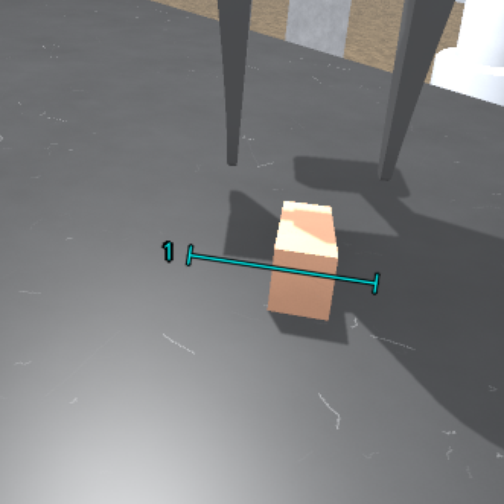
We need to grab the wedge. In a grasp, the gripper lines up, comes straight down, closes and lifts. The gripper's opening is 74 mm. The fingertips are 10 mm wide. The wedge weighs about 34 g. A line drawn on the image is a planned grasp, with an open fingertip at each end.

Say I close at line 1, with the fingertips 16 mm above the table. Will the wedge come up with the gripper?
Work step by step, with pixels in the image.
Open fingertips: (189, 255) and (375, 283)
Way in: clear.
The fingers overlap it by 12 mm from their tips.
Width at the pads: 24 mm
Once gripped, the pads press on it head-on.
Weight: about 34 g
Center of mass: (304, 250), 30 mm horizontally from the middle of where it's gripped
The pads can hold that.
Answer: Yes.
